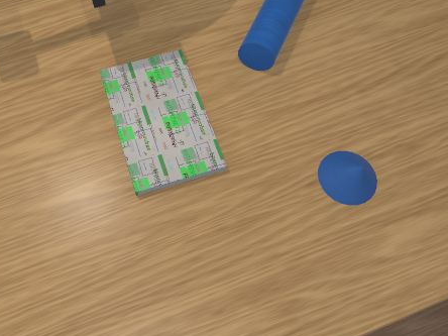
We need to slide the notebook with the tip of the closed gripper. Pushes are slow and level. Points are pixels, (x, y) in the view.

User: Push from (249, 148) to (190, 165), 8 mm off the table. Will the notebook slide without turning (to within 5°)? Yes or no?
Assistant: No
